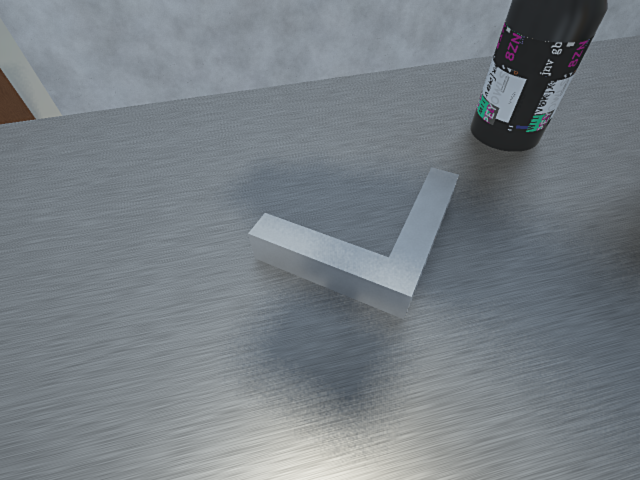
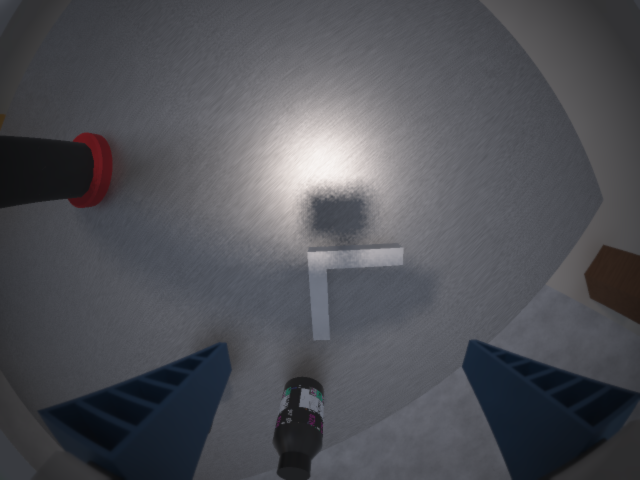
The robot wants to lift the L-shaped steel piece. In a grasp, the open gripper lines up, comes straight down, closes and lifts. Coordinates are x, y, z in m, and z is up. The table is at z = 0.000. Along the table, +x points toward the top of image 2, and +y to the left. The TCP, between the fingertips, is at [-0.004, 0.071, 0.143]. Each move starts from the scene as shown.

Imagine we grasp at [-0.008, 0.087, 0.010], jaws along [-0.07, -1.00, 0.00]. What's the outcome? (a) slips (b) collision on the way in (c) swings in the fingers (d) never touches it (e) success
e

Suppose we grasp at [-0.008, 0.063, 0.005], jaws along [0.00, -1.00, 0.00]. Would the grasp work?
Yes

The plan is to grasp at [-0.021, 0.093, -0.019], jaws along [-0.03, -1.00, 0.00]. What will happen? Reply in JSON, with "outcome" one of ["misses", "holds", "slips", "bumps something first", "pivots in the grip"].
{"outcome": "bumps something first"}

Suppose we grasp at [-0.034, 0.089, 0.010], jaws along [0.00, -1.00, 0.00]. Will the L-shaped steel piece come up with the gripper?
Yes

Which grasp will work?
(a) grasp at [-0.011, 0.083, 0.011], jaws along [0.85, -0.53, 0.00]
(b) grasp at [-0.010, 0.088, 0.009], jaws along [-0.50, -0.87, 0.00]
(b)

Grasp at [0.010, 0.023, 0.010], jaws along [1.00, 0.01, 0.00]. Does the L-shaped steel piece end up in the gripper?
Yes.

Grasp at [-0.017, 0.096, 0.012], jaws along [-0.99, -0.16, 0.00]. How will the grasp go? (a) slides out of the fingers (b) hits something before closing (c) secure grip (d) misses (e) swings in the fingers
b

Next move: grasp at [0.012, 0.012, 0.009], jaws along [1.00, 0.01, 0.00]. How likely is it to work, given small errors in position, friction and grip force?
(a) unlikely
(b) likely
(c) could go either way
c

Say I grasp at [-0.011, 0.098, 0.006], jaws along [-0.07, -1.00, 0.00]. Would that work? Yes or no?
Yes
